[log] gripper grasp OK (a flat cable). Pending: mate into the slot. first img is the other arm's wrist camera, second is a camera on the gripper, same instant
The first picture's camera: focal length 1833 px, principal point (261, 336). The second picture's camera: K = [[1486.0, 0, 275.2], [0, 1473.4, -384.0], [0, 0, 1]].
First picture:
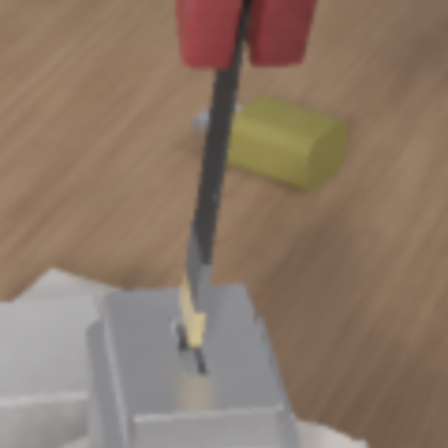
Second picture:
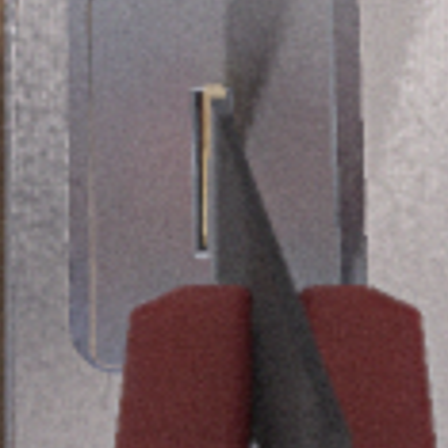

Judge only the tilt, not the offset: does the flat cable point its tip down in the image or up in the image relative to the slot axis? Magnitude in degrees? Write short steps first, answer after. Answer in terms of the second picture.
Tip at (212, 157)
30 mm back along its center line: (256, 310)
If it were straight, that would be at (184, 313)
The difference has a component of 1.6 px up in the image
At about 23.03 px/mm, that's 1.6 / 23.03 = 0.1 mm
Its tail end leans asin(0.1 / 30) = 0° that way
Answer: 0°
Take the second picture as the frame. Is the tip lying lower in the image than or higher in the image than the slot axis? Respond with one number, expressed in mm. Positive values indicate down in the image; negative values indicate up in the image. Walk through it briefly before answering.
Tip at (212, 157), slot at (213, 172)
Gap along the axis ≈ 2.3 mm
Pushed straight in, it lands at (214, 149)
Its miss has a component of 22.3 px up in the image
Scale that way ≈ 15.44 px/mm
Offset = 22.3 / 15.44 = 1.4 mm
Answer: -1.4
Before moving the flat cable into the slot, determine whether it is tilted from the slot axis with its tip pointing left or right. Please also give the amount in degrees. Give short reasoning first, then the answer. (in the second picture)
Tip at (212, 157)
30 mm back along its center line: (256, 310)
If it were straight, that would be at (184, 313)
The difference has a component of 70.9 px right
At about 22.08 px/mm, that's 70.9 / 22.08 = 3.2 mm
Its tail end leans asin(3.2 / 30) = 6° that way, so its tip points left
Answer: 6° left
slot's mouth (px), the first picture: (190, 346)
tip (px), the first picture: (189, 321)
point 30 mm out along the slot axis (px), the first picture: (196, 97)
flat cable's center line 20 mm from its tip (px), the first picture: (214, 159)
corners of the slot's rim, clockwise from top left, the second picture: (194, 92), (228, 91), (231, 252), (197, 253)
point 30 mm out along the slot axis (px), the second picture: (186, 329)
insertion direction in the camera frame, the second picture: [0.00, 0.13, 0.99]
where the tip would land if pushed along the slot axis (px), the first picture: (189, 339)
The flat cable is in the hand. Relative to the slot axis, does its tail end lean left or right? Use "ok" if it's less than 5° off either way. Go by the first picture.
right
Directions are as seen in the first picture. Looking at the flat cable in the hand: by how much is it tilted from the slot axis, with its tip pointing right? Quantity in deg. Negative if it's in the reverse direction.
-6
